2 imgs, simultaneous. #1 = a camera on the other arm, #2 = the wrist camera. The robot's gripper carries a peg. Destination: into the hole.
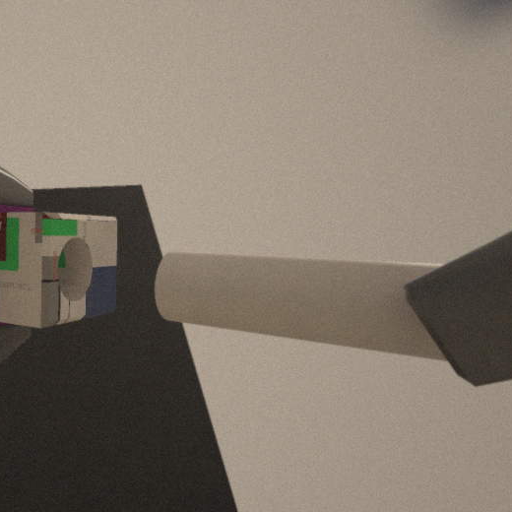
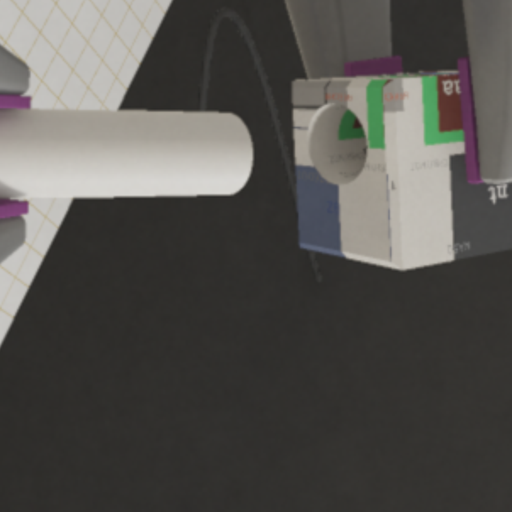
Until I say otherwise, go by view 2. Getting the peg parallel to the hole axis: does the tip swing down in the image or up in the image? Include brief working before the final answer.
Tip at [226, 153]
50 mm back along its center line: [8, 153]
If it were straight, that would be at [9, 176]
The difference has a component of 23.5 px up in the image
At about 5.34 px/mm, that's 23.5 / 5.34 = 4.4 mm
Its tail end leans asin(4.4 / 50) = 5° that way, so its tip points down in the image
Answer: Up

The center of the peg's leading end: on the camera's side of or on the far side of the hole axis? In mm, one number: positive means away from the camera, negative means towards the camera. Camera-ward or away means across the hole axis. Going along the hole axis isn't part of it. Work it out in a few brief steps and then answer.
View 2: tip at [226, 153], hole at [336, 144]
View 1: tip at [172, 285], hole at [75, 269]
Let g be the gap along the axis, d the offset away from view 2's camera, and s the offset downward in view 2
s ≈ -0.5 mm
In view 2 it looks 21.9 mm out along the axis: 0.73 g + 0.69 d = 21.9
In view 1 it looks 2.5 mm across the axis (down is positive): 0.98 d - 0.2 s = 2.5
Solving: g = 27.7 mm, d = 2.4 mm
Answer: +2.4

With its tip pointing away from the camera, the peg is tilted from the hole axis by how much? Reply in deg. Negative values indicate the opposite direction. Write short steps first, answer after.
Tip at [226, 153]
50 mm back along its center line: [8, 153]
If it were straight, that would be at [9, 176]
The difference has a component of 0.0 px towards the camera
At about 2.16 px/mm, that's 0.0 / 2.16 = 0.0 mm
Its tail end leans asin(0.0 / 50) = 0° that way
Answer: 0

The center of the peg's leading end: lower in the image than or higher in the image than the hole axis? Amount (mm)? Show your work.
Tip at [226, 153], hole at [336, 144]
Gap along the axis ≈ 27.9 mm
Pushed straight in, it lands at [328, 142]
Its miss has a component of 2.3 px up in the image
Scale that way ≈ 4.53 px/mm
Offset = 2.3 / 4.53 = 0.5 mm
Answer: 0.5 mm higher
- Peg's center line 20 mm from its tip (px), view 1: [256, 293]
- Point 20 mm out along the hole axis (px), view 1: [142, 273]
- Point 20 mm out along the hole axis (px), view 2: [263, 151]
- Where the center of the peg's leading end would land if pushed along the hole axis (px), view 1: [75, 278]
